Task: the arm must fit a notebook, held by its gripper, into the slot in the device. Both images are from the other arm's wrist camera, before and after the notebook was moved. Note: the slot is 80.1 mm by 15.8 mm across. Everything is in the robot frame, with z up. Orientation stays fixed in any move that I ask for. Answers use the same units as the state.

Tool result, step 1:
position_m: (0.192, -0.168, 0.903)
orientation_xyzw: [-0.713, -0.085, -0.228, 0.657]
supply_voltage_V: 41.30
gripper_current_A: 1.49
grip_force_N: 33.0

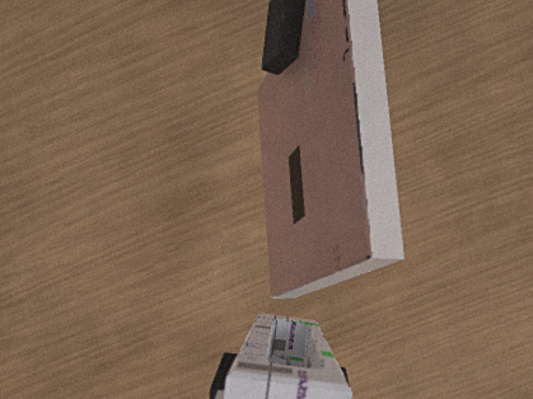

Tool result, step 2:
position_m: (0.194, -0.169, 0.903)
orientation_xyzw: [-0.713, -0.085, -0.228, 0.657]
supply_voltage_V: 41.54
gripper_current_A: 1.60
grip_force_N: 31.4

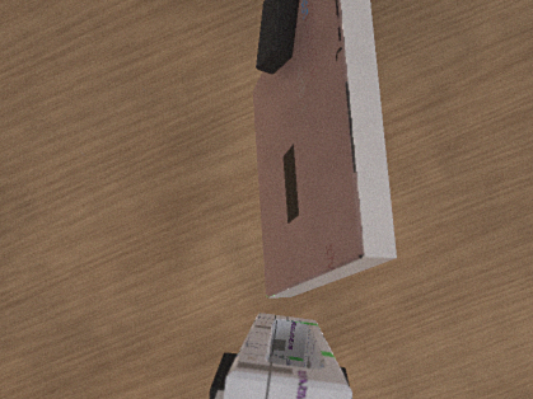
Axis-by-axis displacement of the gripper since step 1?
(0.002, -0.001, 0.000)

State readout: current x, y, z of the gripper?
(0.194, -0.169, 0.903)
